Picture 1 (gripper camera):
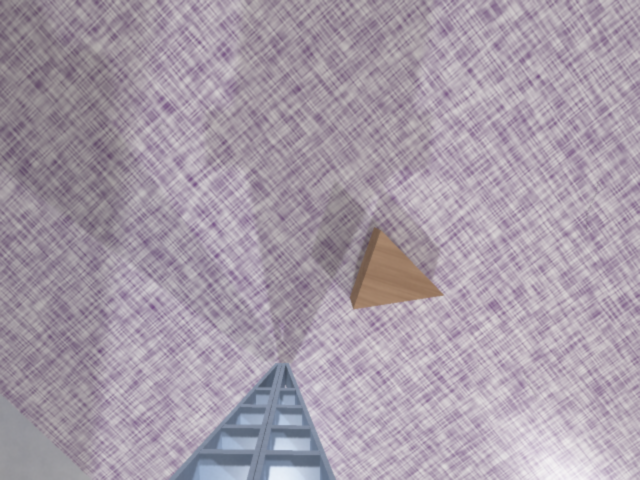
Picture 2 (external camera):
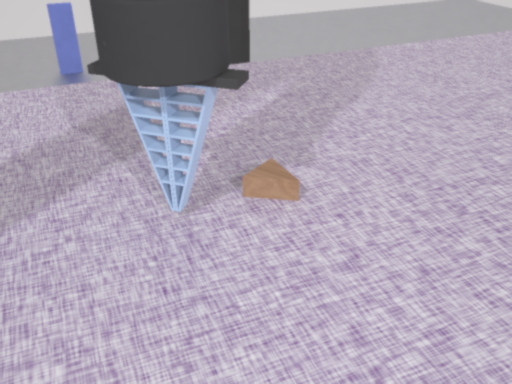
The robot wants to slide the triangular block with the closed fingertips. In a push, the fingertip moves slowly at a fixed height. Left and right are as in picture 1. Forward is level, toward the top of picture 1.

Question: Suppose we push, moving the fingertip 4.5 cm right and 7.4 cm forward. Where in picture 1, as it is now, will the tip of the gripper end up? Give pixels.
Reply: (376, 225)

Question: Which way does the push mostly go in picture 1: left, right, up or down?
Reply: up

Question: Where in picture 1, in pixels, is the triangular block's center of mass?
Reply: (388, 274)

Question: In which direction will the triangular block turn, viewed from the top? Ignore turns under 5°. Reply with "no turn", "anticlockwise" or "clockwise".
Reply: clockwise
